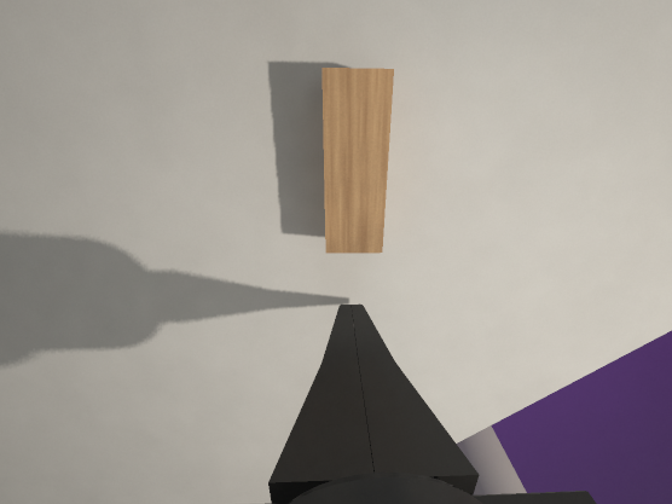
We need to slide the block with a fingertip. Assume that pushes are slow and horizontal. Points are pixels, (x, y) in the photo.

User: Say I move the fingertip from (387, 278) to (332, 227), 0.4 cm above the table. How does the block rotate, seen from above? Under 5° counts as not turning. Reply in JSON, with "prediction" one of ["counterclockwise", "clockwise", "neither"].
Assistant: {"prediction": "clockwise"}
